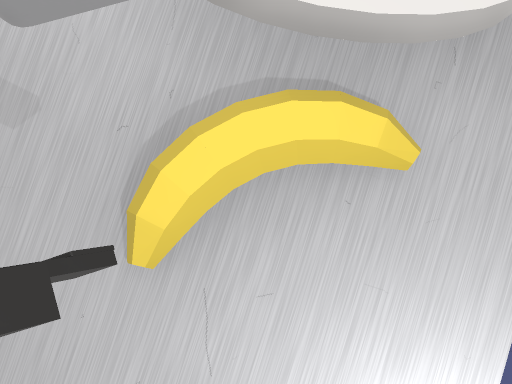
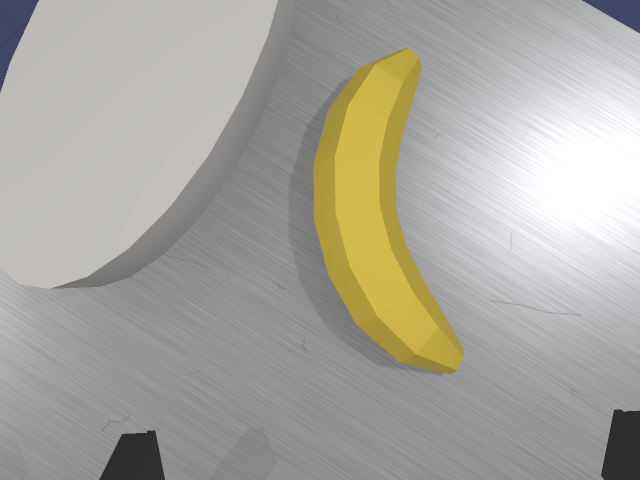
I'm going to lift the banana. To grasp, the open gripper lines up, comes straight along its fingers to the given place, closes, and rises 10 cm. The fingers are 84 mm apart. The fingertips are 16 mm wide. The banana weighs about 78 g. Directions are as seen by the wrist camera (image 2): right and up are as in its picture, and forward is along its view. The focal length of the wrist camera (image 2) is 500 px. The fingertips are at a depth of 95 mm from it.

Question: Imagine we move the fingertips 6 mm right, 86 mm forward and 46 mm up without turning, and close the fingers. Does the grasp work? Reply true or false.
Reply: false

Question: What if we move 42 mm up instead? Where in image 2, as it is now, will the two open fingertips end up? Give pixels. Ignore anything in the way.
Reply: [162, 243] and [606, 222]

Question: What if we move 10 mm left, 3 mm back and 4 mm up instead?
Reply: [101, 446] and [560, 425]

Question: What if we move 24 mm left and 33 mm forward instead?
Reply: [111, 404] and [439, 389]

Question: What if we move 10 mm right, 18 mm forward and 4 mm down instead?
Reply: [233, 445] and [605, 428]
